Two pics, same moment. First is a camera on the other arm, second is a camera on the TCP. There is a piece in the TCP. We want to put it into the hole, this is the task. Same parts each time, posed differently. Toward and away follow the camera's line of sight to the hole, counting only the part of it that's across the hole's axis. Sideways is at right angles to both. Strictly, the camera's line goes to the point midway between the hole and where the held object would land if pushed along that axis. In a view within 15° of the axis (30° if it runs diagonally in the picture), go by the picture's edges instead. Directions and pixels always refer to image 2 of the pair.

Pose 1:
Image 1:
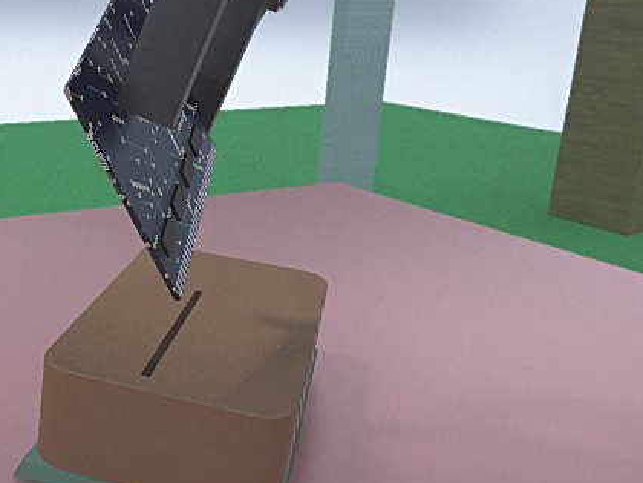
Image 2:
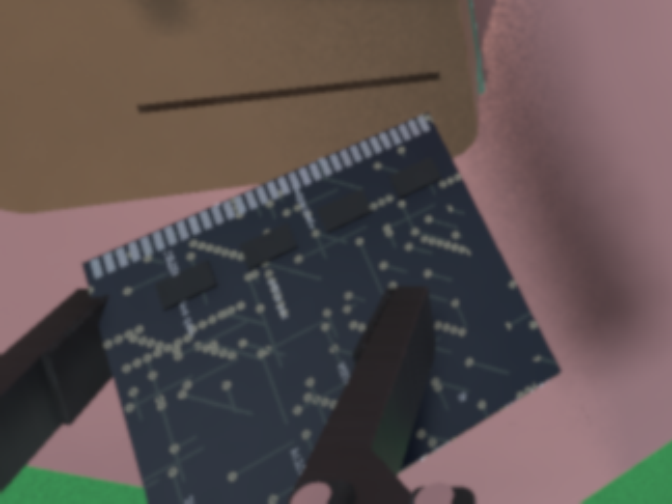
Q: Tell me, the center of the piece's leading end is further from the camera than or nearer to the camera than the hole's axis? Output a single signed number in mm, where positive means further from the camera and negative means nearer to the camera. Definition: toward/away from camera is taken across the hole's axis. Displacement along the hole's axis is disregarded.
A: -3
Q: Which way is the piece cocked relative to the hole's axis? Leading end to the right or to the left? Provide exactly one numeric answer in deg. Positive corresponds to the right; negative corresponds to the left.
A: -31
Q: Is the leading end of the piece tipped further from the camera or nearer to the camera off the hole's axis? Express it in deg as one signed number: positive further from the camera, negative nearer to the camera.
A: -15
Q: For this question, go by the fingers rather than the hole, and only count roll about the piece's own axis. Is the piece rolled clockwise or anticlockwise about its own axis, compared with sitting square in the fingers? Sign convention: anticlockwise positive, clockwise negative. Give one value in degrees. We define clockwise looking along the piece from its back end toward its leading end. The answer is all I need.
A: -13
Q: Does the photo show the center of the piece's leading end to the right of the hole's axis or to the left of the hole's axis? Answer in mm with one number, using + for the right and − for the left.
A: 1
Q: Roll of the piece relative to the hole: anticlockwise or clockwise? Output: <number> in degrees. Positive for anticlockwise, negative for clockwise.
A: 0

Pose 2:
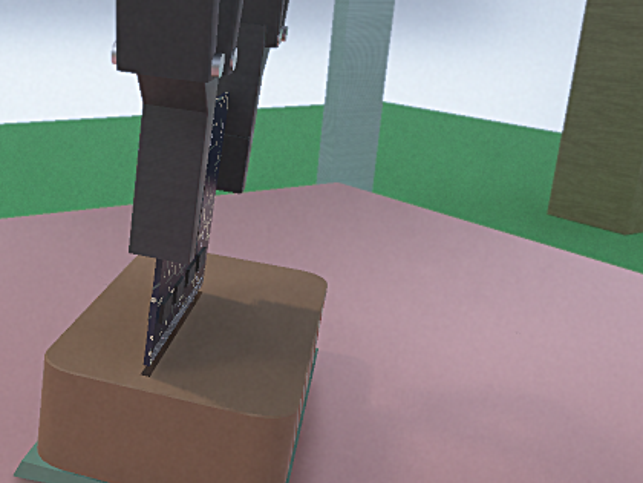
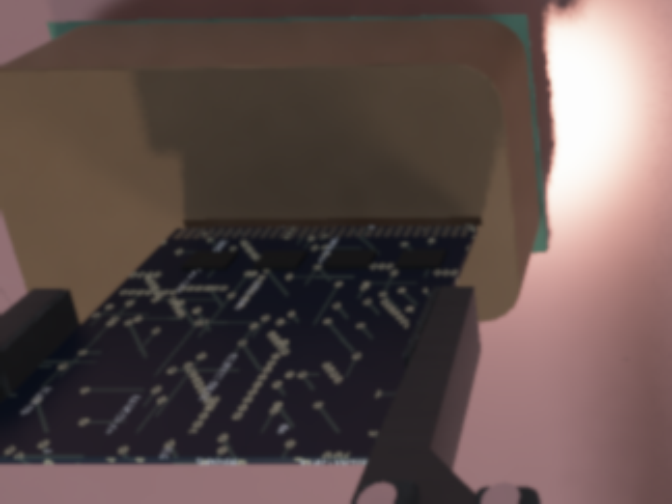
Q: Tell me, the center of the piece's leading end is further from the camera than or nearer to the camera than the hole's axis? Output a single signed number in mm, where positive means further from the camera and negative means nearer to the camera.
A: 0
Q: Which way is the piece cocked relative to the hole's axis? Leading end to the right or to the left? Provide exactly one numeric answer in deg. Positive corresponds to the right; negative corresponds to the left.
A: 0
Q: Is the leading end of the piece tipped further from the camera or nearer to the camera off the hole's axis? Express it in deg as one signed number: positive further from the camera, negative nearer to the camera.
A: 0
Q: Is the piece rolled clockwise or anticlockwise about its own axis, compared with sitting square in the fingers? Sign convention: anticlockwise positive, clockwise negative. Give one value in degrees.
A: 0
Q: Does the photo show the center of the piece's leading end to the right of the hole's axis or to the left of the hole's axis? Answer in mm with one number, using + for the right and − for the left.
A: 0
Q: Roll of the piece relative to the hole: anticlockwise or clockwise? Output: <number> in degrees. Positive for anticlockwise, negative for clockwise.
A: 0

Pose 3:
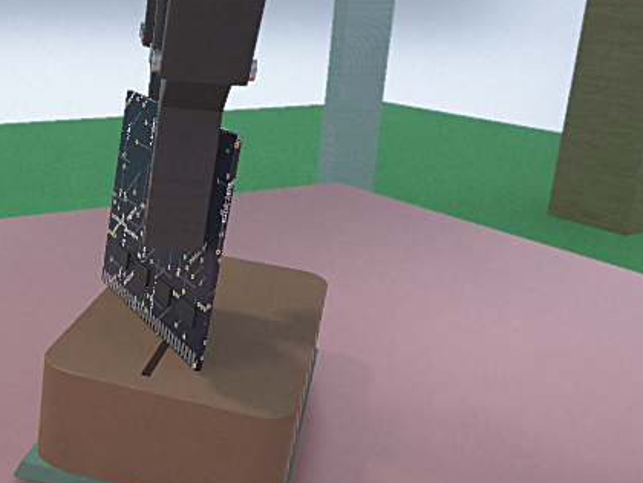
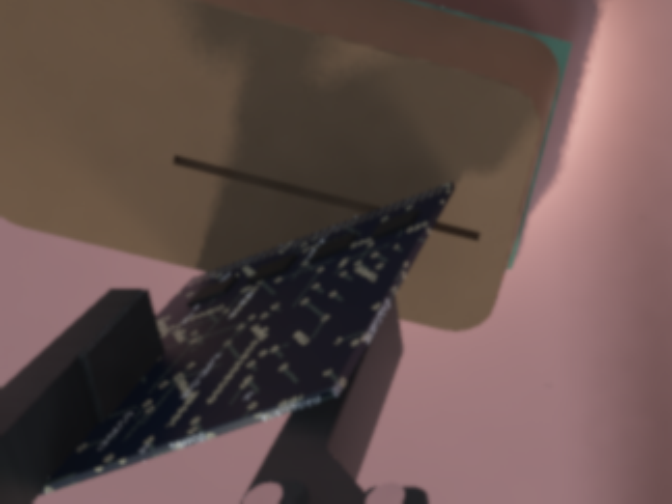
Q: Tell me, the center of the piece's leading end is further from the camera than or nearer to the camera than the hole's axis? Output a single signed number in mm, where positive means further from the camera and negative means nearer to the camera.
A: 8
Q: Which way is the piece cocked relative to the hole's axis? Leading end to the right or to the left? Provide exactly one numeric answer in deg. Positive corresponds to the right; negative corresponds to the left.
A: 2
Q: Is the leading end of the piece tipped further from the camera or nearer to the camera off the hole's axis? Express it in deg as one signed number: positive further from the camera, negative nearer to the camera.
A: 1
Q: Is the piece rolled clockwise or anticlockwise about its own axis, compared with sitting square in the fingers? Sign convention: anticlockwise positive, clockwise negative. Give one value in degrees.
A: 21
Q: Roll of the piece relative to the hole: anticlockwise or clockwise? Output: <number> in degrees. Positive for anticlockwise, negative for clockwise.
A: 39

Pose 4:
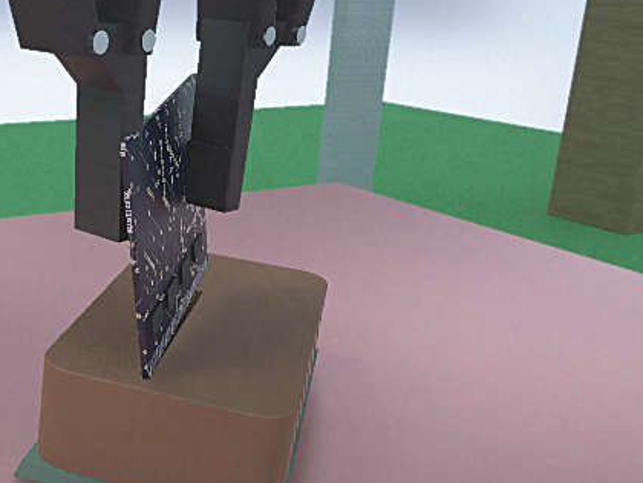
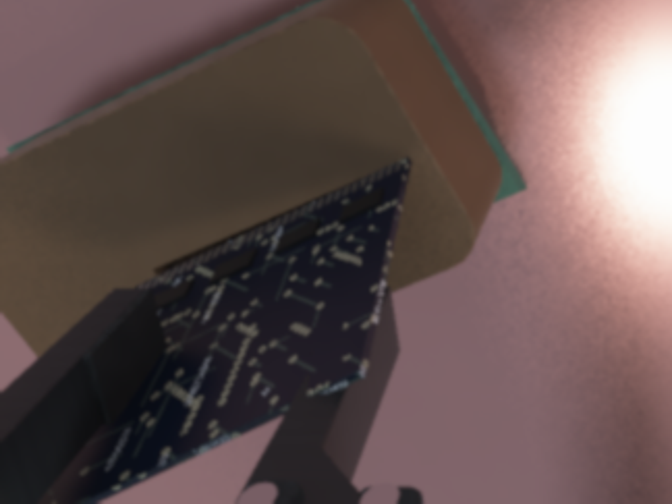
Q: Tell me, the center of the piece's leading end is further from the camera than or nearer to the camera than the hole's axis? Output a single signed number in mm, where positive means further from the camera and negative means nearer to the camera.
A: -3
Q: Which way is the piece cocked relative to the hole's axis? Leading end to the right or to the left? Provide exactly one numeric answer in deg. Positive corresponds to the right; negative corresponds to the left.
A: -12
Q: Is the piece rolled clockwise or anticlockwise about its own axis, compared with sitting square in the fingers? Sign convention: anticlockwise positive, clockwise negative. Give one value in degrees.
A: 22
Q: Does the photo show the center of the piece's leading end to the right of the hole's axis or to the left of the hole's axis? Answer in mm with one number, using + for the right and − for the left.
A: 0
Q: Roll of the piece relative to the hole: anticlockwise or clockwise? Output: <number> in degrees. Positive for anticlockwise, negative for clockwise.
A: -1

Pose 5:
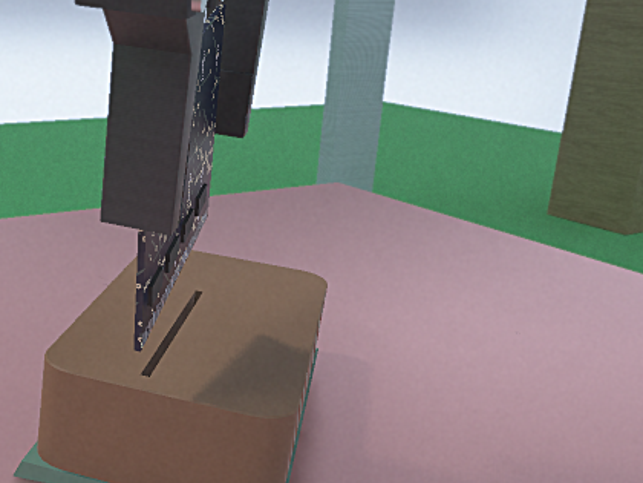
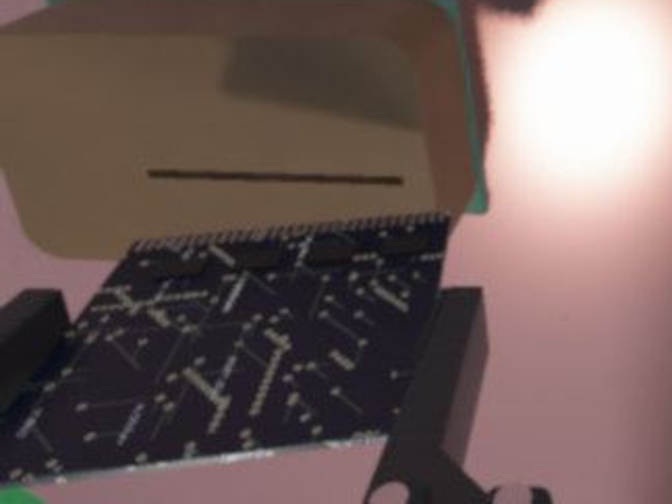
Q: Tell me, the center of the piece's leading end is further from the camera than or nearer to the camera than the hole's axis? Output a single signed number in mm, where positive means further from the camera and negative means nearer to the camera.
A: -14
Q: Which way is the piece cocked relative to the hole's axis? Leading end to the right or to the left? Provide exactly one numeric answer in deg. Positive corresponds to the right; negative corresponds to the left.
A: -10
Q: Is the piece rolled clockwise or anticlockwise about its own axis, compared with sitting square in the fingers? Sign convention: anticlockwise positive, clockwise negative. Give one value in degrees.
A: 0
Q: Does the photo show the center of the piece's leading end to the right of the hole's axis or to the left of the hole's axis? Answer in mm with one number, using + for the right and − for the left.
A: 12
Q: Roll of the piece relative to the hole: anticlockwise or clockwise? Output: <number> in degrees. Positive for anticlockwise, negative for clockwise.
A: 0
